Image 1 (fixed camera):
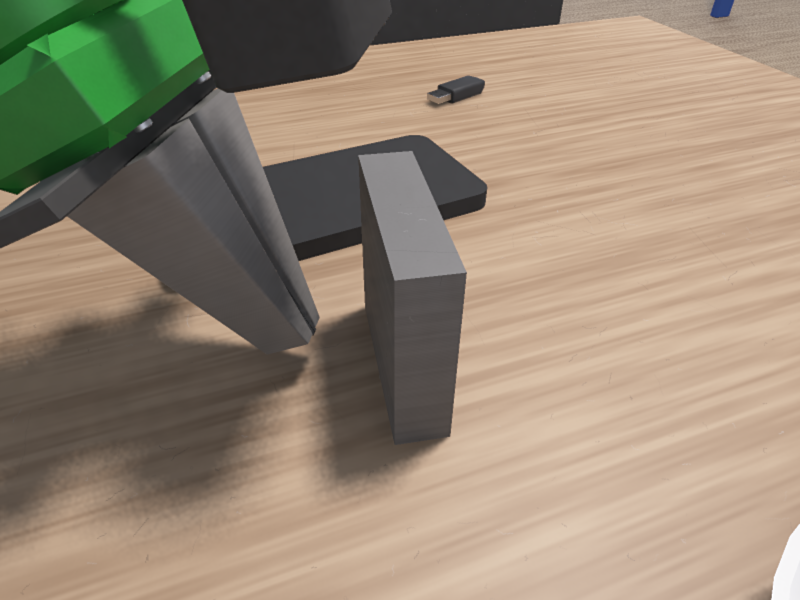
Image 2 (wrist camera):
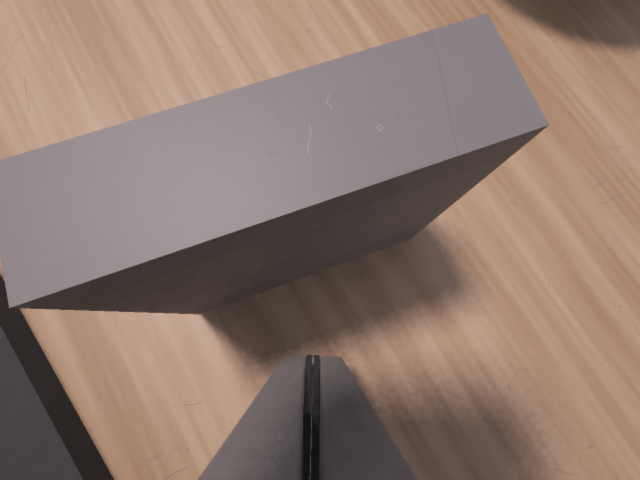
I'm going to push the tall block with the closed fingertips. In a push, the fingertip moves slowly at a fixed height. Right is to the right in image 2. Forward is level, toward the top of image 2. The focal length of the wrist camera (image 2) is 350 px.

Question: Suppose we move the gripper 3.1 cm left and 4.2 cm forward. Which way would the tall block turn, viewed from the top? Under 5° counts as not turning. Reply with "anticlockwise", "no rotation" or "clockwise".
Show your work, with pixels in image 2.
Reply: The push goes from (312, 384) to (204, 227).
In image 2, it goes mostly up.
The center of mass is at (291, 218). Projected to the push's height, it's at (296, 239).
The push's line passes left of the center of mass.
Pushing up, left of the center of mass, turns it clockwise.
Answer: clockwise

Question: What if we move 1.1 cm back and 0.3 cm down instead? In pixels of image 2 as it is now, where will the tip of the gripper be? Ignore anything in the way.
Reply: (312, 428)

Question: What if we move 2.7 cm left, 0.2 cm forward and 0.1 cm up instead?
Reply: (207, 377)

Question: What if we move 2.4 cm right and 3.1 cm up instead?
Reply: (451, 417)
